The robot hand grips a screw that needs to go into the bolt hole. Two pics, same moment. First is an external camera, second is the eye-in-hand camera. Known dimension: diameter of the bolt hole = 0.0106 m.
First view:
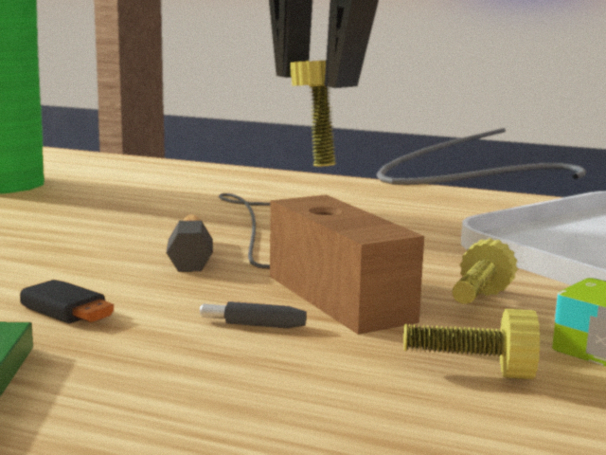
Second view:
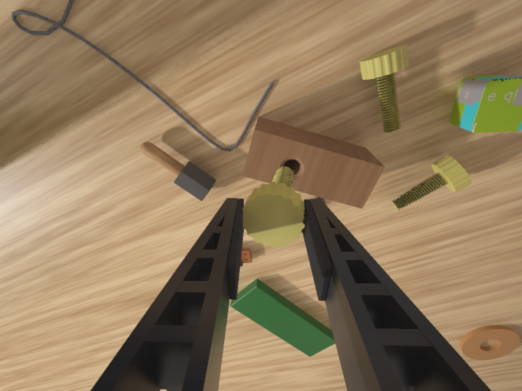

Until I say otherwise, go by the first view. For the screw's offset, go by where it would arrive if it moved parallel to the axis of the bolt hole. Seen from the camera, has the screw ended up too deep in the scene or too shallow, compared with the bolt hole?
Too deep

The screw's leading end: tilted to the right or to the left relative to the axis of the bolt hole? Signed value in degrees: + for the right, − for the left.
5.3

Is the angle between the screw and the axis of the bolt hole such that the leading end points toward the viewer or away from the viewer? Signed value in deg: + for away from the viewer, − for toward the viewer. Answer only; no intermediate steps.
-5.2

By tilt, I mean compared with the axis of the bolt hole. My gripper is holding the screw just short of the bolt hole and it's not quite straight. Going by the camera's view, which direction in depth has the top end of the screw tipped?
Away from the camera
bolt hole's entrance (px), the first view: (325, 210)
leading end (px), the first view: (324, 164)
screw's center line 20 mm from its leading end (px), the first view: (321, 119)
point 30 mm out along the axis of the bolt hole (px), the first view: (327, 142)
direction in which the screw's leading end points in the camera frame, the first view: [0.07, 0.98, 0.17]
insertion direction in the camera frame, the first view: [-0.02, 0.96, 0.26]
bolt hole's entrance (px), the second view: (291, 168)
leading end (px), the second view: (284, 175)
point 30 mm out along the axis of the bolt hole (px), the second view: (294, 191)
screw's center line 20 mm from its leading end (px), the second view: (280, 192)
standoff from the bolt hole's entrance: 19.2 mm
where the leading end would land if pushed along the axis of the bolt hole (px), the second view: (283, 162)
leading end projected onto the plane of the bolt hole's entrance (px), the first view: (323, 207)
